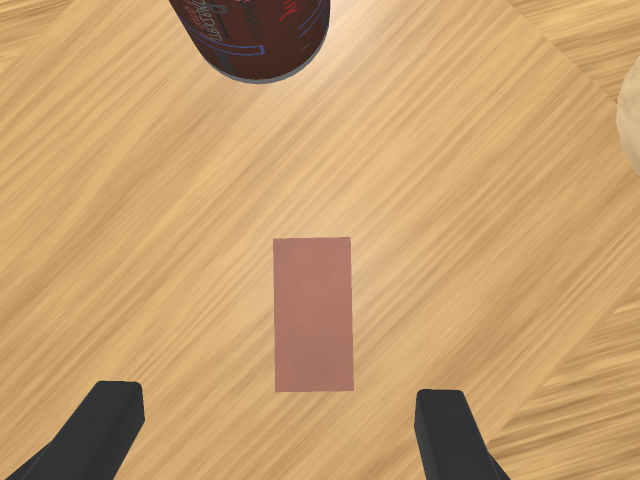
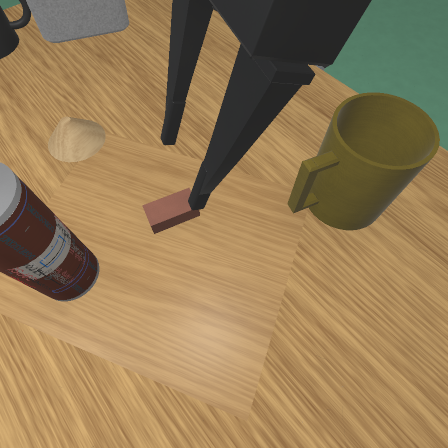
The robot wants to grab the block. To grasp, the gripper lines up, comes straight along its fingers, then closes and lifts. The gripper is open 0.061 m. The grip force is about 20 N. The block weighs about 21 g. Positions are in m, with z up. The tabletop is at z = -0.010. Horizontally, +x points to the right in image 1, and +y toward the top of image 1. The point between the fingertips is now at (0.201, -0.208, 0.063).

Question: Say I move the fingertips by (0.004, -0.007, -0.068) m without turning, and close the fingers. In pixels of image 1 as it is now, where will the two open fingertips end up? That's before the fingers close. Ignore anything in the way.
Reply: (221, 375) and (394, 379)

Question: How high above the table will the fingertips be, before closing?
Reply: 0.005 m

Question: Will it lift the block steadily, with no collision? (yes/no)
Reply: yes

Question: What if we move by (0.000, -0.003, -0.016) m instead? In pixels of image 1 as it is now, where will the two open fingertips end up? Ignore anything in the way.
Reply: (165, 400) and (404, 406)

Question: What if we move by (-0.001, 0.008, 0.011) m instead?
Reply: (122, 374) and (419, 382)
